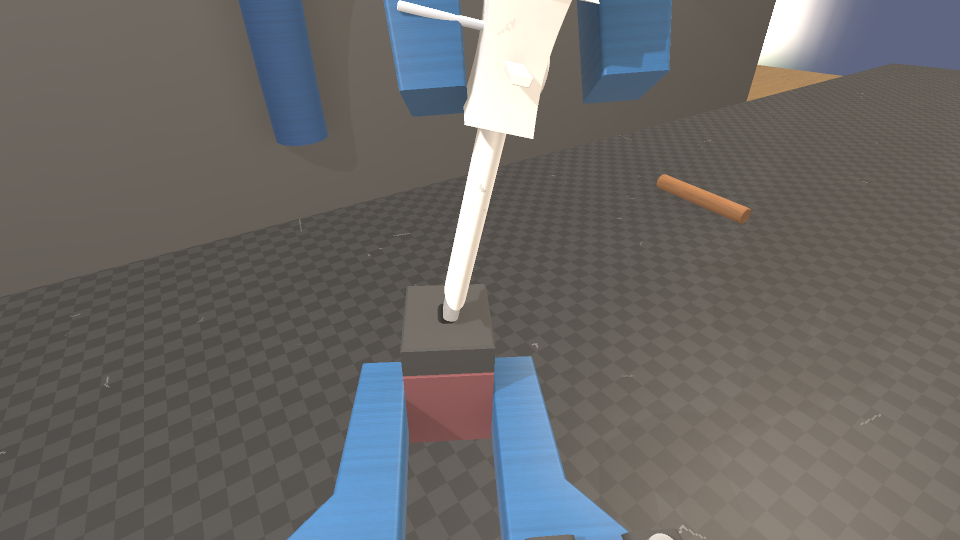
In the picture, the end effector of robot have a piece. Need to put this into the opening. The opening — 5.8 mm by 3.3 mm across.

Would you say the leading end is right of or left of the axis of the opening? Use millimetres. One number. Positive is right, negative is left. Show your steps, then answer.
Leading end at (450, 312), opening at (447, 313)
Gap along the axis ≈ 1.0 mm
Pushed straight in, it lands at (450, 316)
Its miss has a component of 3.2 px right
Scale that way ≈ 5.79 px/mm
Offset = 3.2 / 5.79 = 0.6 mm
Answer: +0.6
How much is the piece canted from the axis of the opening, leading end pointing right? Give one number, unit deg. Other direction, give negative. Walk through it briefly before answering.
Leading end at (450, 312)
30 mm back along its center line: (489, 140)
If it were straight, that would be at (446, 136)
The difference has a component of 43.0 px right
At about 7.44 px/mm, that's 43.0 / 7.44 = 5.8 mm
Its tail end leans asin(5.8 / 30) = 11° that way, so its leading end points left
Answer: -11
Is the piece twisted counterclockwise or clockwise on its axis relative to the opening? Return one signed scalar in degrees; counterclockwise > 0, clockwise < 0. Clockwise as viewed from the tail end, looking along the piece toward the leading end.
-2
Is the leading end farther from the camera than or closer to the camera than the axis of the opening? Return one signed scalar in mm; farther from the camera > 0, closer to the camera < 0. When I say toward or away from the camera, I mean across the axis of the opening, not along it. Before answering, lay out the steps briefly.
Leading end at (450, 312), opening at (447, 313)
Gap along the axis ≈ 1.0 mm
Pushed straight in, it lands at (450, 316)
Its miss has a component of 3.9 px closer to the camera
Scale that way ≈ 3.68 px/mm
Offset = 3.9 / 3.68 = 1.1 mm
Answer: -1.1
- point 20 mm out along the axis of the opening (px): (444, 208)
